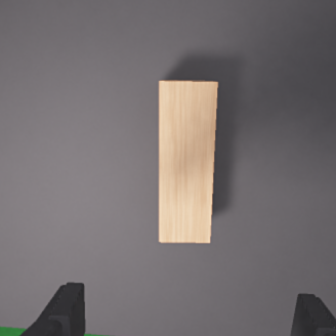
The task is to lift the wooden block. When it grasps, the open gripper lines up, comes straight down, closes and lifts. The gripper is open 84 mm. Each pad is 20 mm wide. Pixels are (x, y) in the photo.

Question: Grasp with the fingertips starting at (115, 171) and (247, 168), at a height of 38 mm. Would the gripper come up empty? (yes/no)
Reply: no
